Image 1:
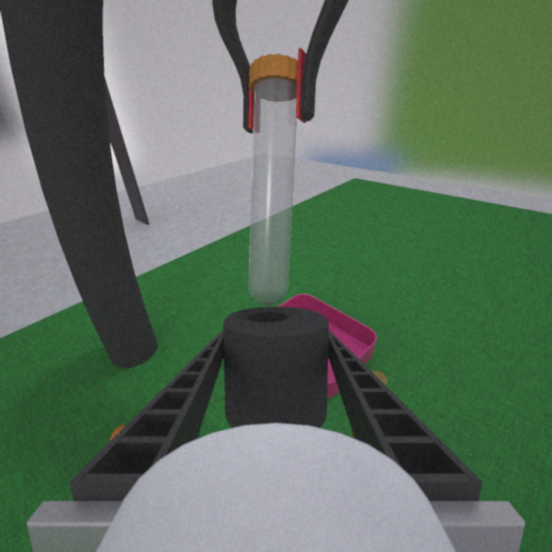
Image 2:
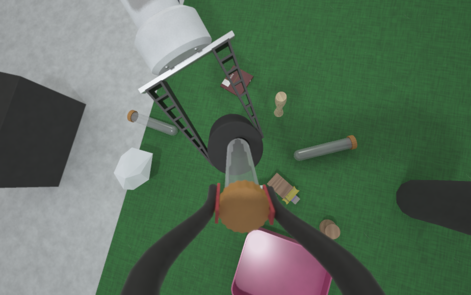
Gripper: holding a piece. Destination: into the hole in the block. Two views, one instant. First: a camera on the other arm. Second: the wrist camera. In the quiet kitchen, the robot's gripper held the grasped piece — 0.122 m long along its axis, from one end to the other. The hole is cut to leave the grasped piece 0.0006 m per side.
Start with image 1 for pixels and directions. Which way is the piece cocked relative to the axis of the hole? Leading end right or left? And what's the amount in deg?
left, 3°
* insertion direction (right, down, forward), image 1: [0.00, 0.99, 0.11]
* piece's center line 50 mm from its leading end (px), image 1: (271, 214)
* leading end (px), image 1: (267, 304)
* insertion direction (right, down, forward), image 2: [-0.07, -0.29, 0.96]
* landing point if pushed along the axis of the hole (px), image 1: (267, 319)
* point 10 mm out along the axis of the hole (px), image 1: (267, 300)
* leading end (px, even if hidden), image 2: (238, 146)
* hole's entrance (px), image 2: (239, 147)
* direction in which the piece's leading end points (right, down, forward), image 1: [-0.05, 0.99, 0.14]
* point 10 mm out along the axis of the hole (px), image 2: (240, 150)
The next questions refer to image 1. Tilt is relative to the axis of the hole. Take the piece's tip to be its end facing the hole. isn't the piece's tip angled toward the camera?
no
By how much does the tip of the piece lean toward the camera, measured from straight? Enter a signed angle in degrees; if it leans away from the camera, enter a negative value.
-2°
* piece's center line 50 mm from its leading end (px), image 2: (239, 163)
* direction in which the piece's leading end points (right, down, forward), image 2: [-0.01, -0.29, 0.96]
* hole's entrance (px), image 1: (268, 317)
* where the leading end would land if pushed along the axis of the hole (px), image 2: (237, 144)
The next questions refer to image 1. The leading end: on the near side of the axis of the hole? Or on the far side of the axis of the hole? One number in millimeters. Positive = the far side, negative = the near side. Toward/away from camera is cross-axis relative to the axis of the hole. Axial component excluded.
-4.6
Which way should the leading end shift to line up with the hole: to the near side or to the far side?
far side
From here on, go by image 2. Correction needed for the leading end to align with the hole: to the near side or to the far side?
far side
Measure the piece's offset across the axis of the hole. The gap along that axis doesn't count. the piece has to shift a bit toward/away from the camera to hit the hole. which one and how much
away, 4.5 mm
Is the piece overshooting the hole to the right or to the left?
left
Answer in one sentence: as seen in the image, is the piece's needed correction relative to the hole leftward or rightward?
Its needed correction is rightward.
